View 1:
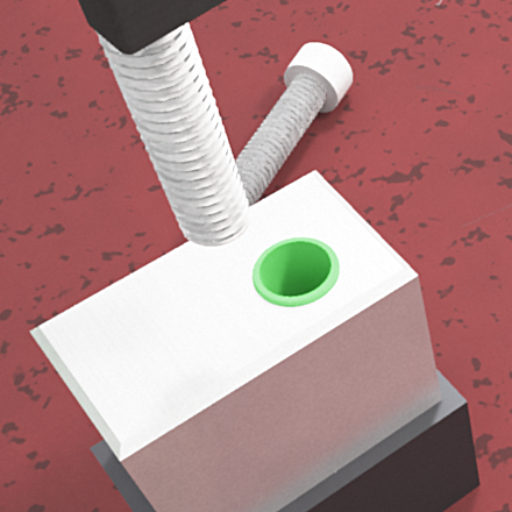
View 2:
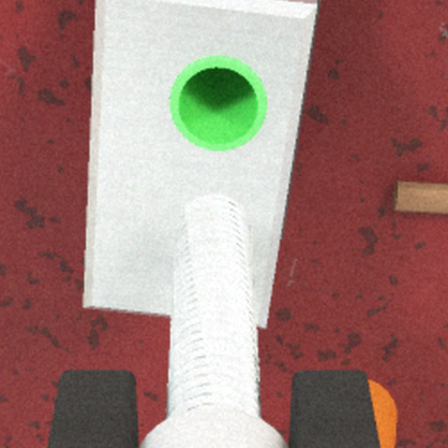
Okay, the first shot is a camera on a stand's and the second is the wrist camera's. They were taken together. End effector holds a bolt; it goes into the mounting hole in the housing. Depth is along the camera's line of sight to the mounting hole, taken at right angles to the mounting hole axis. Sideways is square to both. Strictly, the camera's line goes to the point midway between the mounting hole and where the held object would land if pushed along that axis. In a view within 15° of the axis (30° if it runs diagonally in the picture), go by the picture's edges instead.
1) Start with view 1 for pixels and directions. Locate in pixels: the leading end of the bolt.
(216, 221)
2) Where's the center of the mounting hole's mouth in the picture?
(295, 268)
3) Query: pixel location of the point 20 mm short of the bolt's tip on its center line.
(183, 134)
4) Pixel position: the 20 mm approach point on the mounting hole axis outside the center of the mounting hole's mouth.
(270, 194)
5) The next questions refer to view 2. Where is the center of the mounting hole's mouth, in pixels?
(218, 106)
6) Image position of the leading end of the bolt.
(213, 225)
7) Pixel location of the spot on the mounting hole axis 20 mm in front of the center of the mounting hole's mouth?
(212, 156)
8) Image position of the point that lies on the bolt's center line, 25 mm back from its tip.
(213, 309)
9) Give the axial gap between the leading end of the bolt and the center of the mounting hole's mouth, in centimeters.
2.2 cm
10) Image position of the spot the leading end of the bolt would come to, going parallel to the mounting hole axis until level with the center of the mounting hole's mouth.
(219, 165)
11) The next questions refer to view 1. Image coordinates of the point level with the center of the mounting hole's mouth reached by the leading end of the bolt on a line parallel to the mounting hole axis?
(250, 302)
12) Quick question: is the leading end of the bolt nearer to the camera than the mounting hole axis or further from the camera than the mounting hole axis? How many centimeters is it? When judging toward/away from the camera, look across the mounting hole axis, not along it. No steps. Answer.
Nearer, 0.4 cm
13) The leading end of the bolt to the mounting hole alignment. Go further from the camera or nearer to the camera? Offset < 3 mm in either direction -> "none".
Further
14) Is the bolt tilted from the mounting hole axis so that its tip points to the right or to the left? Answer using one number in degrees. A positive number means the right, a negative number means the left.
-1
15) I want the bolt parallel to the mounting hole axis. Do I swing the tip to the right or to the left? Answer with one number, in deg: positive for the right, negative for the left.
1
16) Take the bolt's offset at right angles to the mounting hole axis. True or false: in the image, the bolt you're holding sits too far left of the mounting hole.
True
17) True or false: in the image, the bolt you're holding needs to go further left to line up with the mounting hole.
False
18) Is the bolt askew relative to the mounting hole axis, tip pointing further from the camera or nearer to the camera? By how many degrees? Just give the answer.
Further, 2°
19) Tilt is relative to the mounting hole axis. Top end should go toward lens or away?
away
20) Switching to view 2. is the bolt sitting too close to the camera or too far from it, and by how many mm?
too far from the camera, 11 mm
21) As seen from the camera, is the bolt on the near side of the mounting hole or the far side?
far
